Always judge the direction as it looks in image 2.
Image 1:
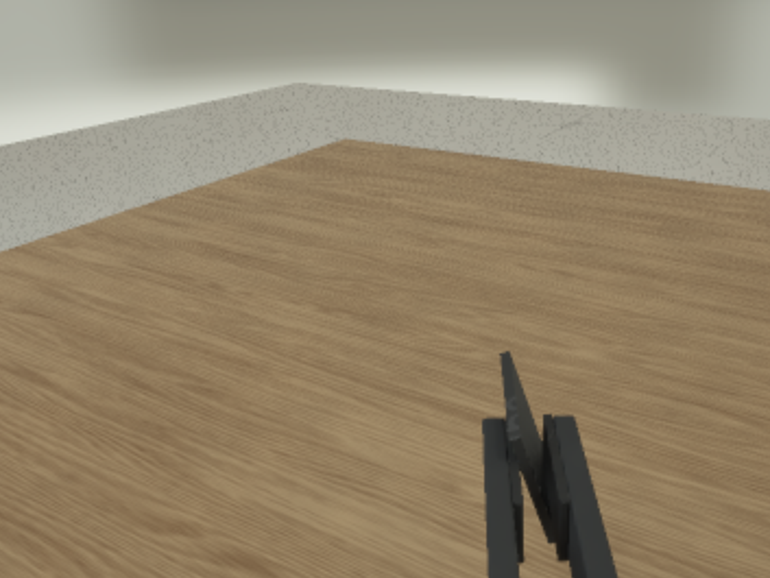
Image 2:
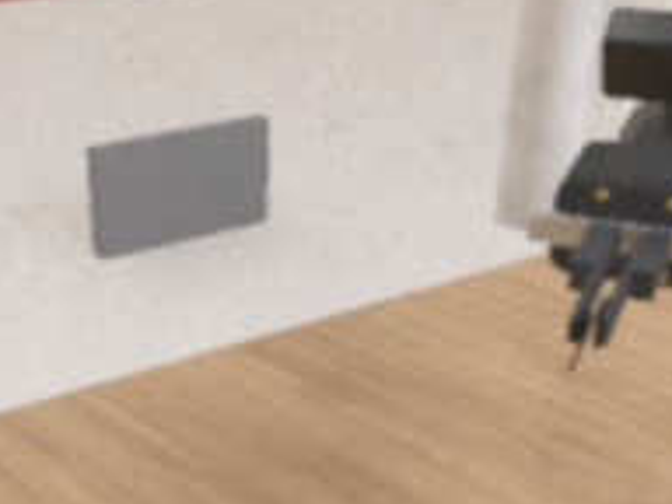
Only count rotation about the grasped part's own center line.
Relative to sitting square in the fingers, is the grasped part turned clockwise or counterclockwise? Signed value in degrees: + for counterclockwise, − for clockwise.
-17
